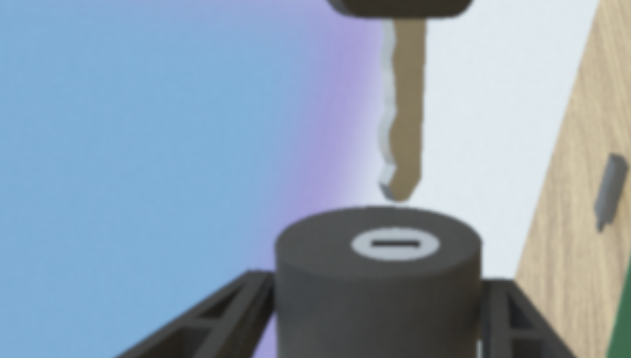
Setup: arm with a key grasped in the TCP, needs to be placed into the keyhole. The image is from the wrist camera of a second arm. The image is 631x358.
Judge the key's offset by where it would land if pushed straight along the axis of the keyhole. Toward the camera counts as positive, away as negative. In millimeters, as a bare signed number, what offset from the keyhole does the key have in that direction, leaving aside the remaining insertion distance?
1.7
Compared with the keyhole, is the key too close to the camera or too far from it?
Too close
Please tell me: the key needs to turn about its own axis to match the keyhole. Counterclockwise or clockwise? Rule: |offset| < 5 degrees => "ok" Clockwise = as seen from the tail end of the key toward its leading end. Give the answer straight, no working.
Clockwise
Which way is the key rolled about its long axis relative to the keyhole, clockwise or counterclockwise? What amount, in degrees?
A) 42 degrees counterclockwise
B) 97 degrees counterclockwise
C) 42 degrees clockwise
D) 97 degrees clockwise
A
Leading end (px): (396, 200)
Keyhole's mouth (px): (395, 243)
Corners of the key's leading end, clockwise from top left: (385, 199), (396, 197), (408, 201), (396, 203)
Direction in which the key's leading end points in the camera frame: [-0.04, 0.99, 0.12]
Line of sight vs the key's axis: 76 degrees
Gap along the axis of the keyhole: 7.4 mm
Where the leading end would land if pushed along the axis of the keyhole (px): (396, 247)
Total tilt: 4 degrees
